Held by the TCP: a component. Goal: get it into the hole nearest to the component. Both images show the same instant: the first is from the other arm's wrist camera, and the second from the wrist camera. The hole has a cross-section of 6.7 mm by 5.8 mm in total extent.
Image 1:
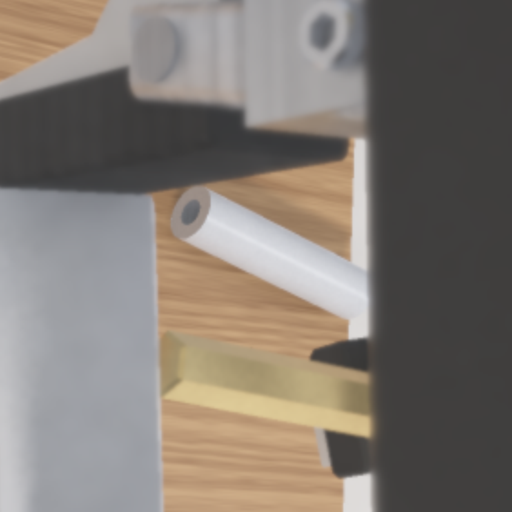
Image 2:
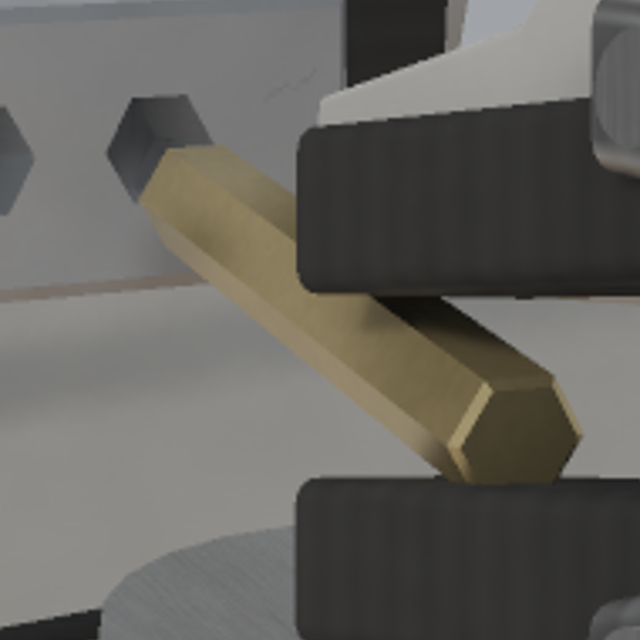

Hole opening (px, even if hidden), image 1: (113, 348)
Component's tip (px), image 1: (161, 363)
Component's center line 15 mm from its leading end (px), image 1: (280, 387)
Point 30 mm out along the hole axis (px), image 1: (383, 347)
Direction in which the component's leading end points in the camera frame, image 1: [-0.82, -0.14, -0.55]
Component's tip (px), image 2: (192, 194)
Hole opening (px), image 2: (160, 149)
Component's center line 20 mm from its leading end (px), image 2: (323, 294)
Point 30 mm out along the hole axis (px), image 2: (445, 196)
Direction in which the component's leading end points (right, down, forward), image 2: [-0.32, -0.30, 0.90]
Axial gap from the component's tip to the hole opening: 6 mm
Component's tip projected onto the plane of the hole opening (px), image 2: (140, 184)
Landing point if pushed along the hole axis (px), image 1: (102, 363)
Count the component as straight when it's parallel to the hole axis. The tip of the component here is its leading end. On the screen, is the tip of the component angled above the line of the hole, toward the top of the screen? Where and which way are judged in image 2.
Yes
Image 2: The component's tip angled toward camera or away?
away
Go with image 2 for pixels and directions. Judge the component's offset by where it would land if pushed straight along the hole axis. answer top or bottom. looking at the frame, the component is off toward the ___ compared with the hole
bottom
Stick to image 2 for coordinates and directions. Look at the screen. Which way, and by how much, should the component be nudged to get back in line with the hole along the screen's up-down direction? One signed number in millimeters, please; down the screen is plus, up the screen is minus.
-2 mm
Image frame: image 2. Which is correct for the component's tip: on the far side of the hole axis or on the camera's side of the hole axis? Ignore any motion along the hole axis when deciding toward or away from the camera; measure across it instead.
Camera's side
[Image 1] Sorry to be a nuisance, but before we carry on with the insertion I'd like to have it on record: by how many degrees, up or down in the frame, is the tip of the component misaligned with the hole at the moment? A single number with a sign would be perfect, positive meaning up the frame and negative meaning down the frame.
+9°
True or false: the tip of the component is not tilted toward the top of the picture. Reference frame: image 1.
False
